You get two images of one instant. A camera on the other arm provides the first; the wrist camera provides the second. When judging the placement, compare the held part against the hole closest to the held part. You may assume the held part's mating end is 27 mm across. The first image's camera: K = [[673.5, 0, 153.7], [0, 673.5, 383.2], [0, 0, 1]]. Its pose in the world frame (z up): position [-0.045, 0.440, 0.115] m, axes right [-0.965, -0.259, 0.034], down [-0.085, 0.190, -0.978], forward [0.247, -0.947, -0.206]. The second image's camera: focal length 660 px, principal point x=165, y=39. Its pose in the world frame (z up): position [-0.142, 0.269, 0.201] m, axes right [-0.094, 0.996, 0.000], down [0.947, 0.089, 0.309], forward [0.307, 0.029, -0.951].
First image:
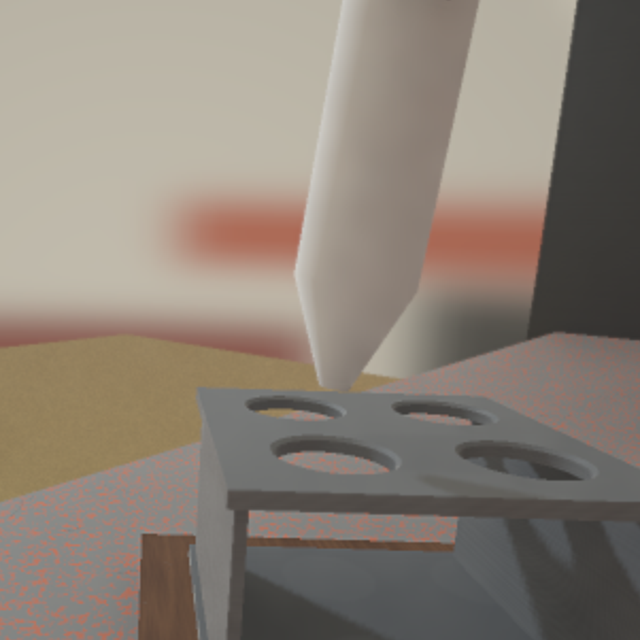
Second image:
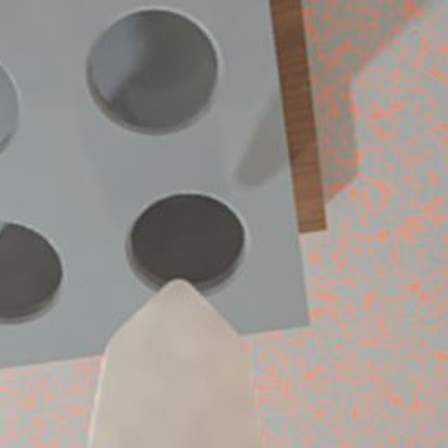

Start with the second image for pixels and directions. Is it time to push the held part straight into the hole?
No. Tilt the held part's back end 6 degrees away from the camera, pivoting on its tip. Shift the held part 2 mm right and 1 mm towards the camera. Then push it straight in.

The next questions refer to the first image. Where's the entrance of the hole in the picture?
x=334, y=453

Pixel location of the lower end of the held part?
x=334, y=387

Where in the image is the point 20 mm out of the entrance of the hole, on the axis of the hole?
x=341, y=368

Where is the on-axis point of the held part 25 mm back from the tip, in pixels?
x=355, y=279

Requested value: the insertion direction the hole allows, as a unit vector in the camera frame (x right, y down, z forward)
[-0.03, 0.98, 0.21]

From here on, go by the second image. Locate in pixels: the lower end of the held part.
x=178, y=293

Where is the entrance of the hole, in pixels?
x=188, y=246

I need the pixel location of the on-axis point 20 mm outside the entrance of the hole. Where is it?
x=191, y=305

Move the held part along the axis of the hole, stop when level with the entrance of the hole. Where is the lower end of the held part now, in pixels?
x=177, y=250

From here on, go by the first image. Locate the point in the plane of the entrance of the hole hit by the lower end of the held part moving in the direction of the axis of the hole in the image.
x=328, y=449
